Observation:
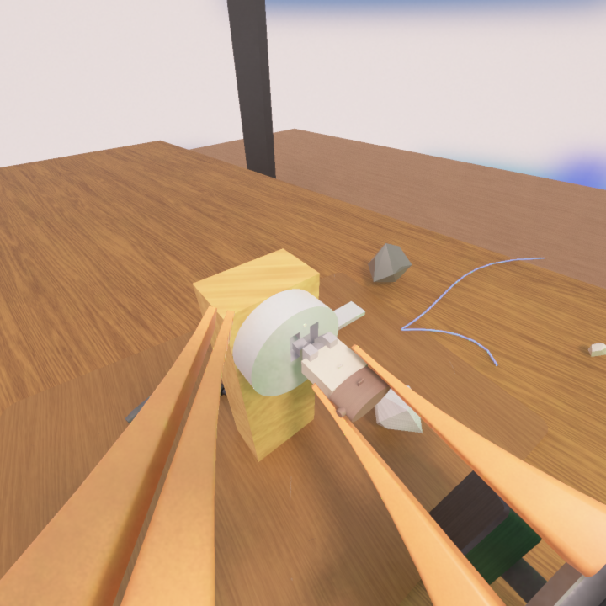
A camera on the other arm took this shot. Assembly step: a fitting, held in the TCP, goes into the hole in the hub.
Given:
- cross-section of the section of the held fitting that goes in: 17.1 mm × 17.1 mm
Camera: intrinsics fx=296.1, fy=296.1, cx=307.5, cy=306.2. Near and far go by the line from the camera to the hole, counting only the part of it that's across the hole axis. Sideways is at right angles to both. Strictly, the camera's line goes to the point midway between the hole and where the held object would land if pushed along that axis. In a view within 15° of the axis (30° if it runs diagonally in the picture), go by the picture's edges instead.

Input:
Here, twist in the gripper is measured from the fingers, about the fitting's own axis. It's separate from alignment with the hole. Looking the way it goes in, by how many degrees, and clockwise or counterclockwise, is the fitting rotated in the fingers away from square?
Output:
It's rotated 29° clockwise away from square.
